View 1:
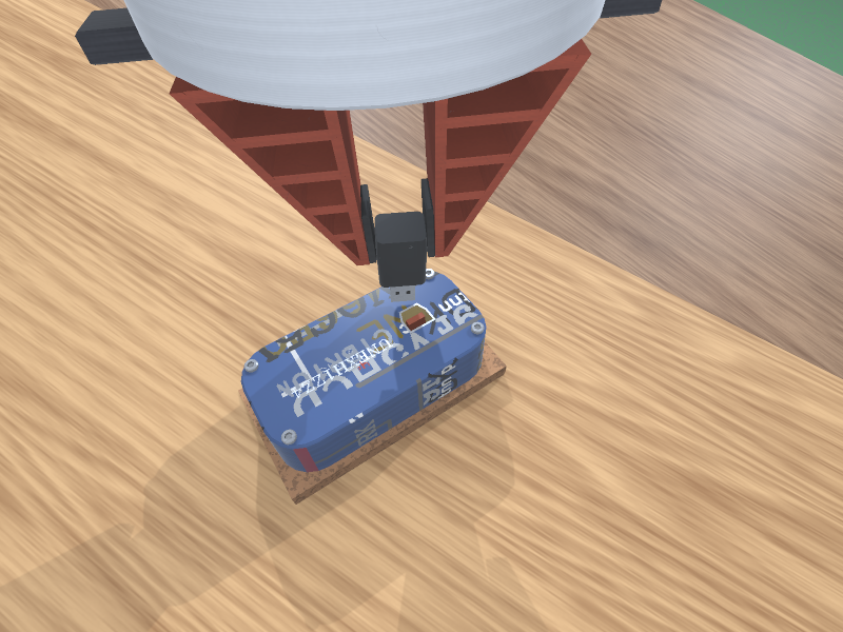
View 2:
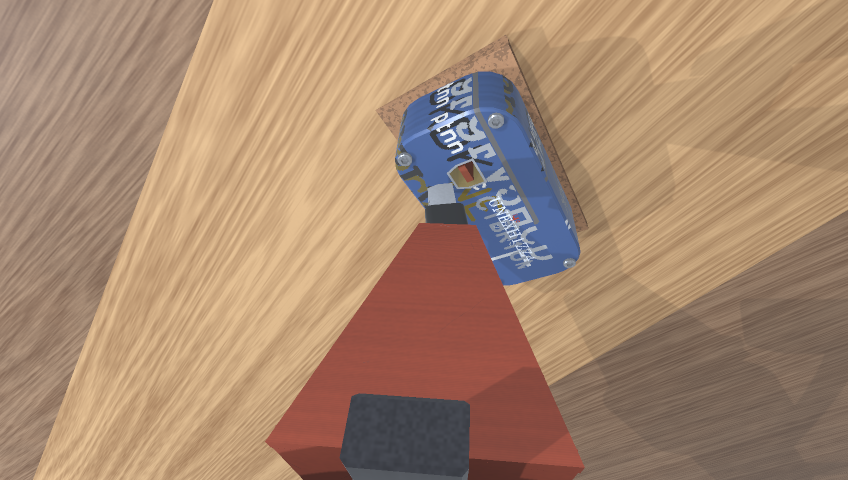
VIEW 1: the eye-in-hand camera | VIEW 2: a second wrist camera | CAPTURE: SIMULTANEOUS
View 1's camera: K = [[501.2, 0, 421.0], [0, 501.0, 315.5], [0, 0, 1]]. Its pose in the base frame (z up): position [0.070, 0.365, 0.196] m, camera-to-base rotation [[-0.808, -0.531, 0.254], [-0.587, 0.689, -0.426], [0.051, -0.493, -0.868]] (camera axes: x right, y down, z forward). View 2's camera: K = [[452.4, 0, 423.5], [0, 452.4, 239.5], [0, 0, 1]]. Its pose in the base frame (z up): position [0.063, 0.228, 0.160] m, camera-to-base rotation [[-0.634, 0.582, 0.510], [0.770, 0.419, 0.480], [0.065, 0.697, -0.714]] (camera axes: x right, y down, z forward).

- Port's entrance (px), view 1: x=415, y=317
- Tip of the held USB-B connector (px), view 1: x=402, y=292
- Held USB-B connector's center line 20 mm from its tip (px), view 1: x=401, y=257
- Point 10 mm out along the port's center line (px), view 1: x=414, y=298
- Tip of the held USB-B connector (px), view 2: x=439, y=193
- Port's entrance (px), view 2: x=465, y=175
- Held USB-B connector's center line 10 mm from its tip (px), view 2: x=443, y=216
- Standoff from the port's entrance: 4.3 mm
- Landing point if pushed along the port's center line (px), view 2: x=440, y=184
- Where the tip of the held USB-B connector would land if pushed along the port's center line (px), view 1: x=403, y=300
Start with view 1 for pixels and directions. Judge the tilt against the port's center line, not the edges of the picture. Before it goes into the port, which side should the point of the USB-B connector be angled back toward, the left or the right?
It should be angled back toward the right.
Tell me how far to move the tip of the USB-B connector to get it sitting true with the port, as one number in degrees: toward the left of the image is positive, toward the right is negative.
-2°
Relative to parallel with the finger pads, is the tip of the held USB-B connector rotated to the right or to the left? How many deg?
3° left
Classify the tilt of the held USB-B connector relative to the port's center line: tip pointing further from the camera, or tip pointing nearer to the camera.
Further
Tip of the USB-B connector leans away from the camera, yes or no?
Yes
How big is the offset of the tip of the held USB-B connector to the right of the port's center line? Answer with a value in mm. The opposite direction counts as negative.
-3.7
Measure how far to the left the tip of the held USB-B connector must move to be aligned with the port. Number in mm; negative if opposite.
-3.7
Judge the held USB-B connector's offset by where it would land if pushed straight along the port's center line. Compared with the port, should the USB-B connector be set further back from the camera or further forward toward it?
Further forward
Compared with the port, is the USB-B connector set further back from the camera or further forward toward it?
Further back
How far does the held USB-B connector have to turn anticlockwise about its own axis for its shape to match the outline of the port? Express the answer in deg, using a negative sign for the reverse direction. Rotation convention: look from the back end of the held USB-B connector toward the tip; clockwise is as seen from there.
28
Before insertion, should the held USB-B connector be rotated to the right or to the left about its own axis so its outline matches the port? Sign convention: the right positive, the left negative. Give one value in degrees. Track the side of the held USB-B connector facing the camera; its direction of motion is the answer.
28
